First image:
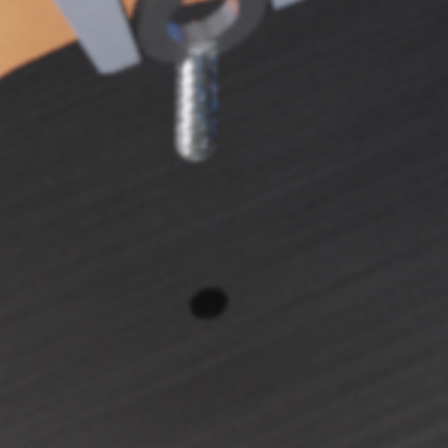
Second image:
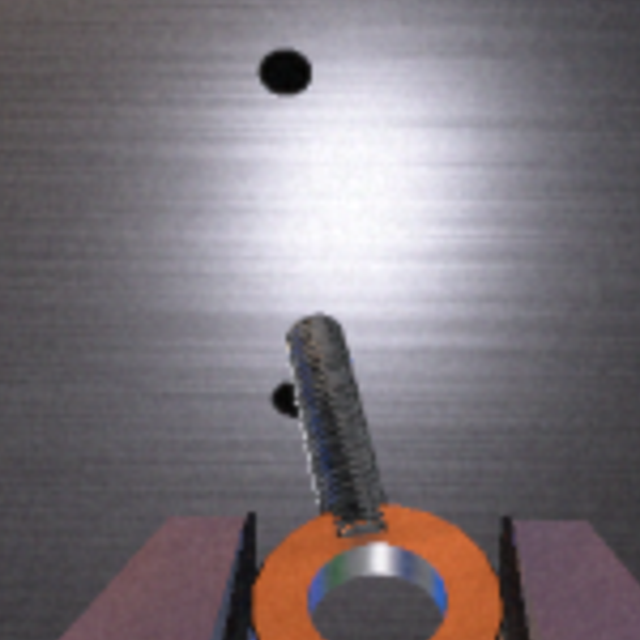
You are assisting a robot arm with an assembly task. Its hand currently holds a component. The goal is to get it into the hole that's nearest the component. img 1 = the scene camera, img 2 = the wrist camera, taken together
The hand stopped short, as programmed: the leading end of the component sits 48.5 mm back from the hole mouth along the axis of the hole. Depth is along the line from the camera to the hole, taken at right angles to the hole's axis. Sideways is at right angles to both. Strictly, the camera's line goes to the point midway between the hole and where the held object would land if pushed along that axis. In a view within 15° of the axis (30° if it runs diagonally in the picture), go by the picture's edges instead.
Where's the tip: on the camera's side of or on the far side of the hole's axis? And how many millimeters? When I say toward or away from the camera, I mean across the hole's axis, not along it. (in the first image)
camera's side, 4.2 mm
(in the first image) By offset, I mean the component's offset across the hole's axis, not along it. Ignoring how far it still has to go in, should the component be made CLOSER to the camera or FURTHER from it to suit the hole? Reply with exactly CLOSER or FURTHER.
FURTHER
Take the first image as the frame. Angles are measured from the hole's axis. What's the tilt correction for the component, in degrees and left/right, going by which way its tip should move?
12° right
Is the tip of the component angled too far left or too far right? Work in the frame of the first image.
Too far left
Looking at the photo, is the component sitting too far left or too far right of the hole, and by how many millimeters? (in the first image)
Too far right, 6.7 mm
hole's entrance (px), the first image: (208, 303)
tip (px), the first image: (195, 146)
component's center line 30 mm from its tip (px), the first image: (198, 25)
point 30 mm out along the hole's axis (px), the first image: (172, 206)
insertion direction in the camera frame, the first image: [0.10, 0.60, 0.79]
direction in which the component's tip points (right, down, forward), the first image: [-0.12, 0.62, 0.78]
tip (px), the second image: (314, 336)
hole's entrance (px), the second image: (285, 72)
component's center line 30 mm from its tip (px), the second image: (368, 576)
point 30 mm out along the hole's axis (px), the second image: (264, 197)
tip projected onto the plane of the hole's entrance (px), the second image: (336, 105)
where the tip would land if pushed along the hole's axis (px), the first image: (252, 308)
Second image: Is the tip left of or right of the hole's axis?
right
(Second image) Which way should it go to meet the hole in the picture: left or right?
Left
